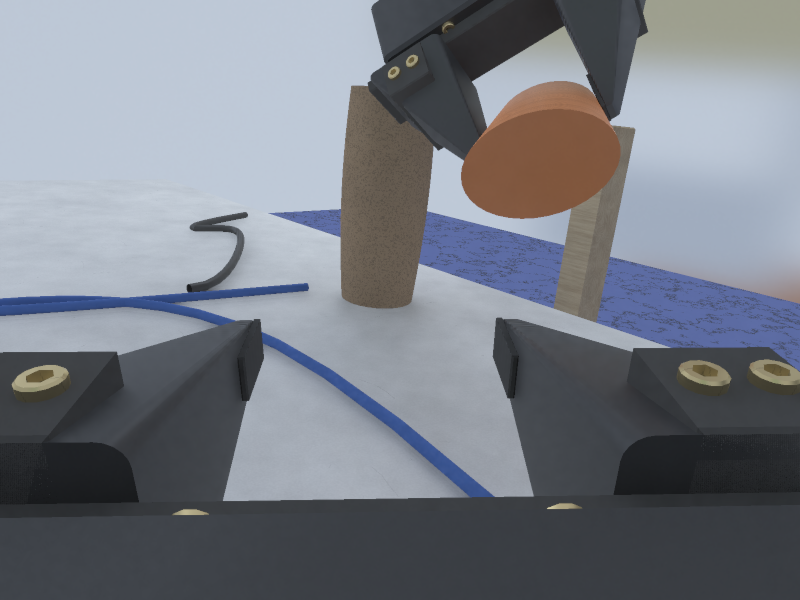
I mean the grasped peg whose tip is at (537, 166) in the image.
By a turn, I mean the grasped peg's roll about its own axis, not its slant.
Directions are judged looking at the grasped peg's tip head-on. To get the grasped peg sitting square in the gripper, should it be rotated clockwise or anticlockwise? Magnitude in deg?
14° anticlockwise
